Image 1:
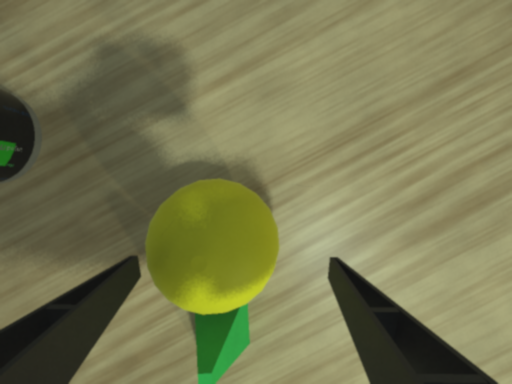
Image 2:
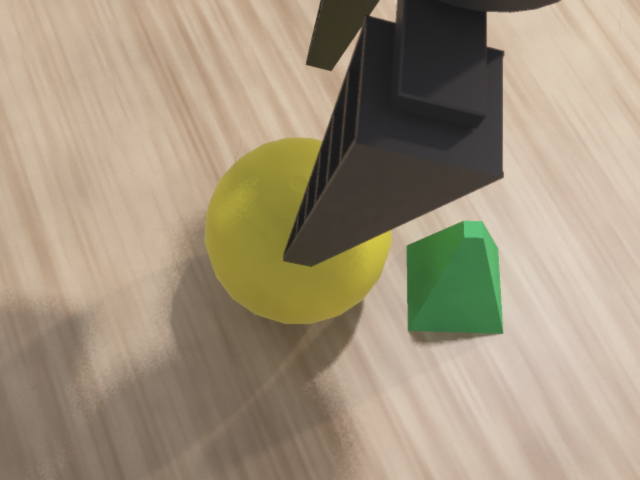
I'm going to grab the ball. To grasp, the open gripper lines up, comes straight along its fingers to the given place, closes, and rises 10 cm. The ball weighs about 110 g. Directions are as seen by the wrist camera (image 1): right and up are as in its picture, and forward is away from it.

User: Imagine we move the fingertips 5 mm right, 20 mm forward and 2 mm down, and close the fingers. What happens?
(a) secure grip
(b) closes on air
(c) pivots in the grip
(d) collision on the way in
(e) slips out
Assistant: d
